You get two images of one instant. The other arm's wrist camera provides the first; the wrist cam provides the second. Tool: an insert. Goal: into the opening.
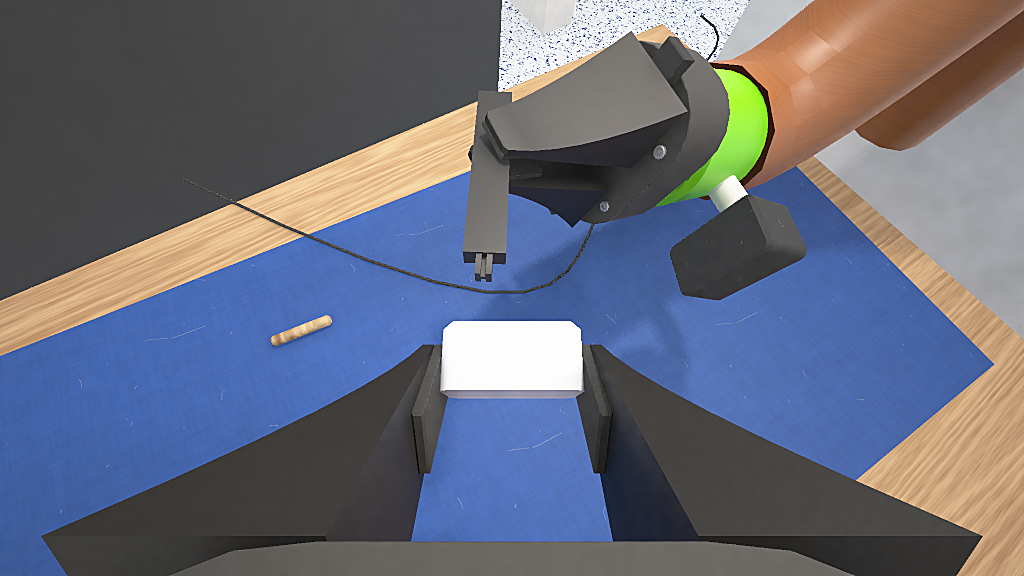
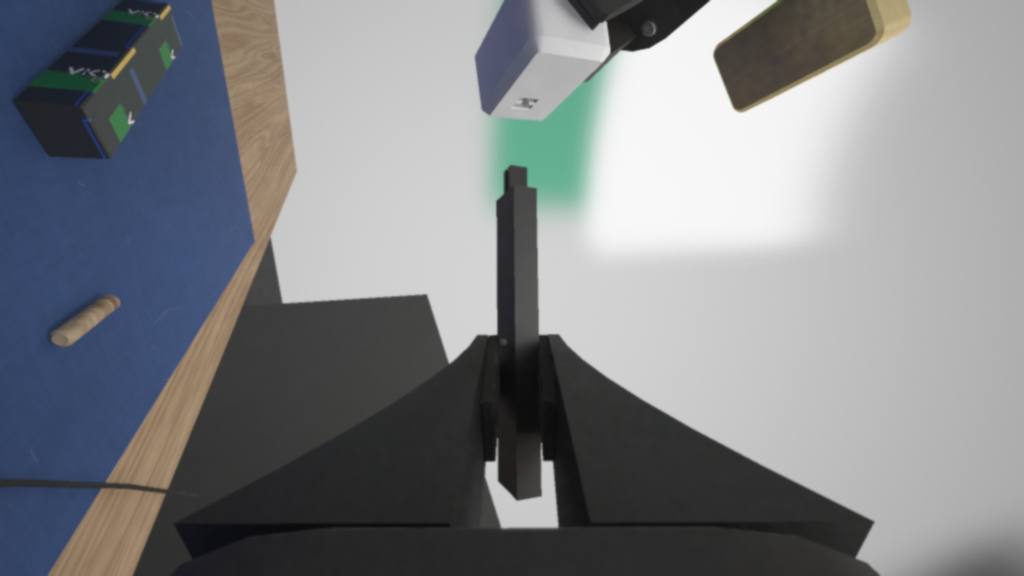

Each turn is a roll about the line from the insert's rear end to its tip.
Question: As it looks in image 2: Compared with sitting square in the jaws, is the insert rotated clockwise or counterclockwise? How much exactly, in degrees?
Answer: Clockwise, 22.9°

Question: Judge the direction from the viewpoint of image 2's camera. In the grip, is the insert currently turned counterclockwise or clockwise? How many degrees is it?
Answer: Clockwise, 22.9°

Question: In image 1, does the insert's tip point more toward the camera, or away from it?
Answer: Toward

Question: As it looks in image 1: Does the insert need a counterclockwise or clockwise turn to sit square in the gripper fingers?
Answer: Clockwise

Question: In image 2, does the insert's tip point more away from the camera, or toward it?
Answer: Away
